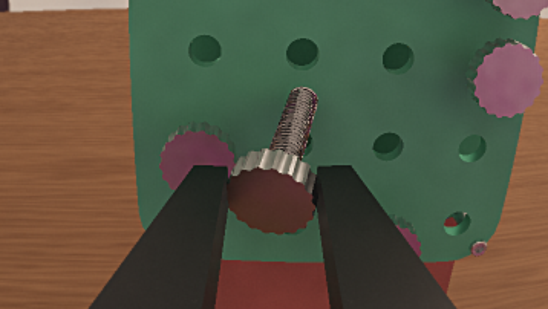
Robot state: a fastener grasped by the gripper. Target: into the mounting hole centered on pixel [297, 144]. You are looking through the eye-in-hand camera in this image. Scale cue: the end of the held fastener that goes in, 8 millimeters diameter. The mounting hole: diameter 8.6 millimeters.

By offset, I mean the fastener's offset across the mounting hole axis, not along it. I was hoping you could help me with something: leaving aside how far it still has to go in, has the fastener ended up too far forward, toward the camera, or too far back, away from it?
forward
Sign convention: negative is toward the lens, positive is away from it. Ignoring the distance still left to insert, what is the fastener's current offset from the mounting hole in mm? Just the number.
-13.2
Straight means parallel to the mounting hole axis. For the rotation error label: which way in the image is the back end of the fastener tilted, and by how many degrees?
Left, 15°
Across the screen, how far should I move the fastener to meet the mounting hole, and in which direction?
3.2 mm to the left
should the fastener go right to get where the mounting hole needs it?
no
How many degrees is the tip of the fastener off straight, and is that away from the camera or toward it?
13°, toward the camera
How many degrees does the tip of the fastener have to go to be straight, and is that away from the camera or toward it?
13°, away from the camera
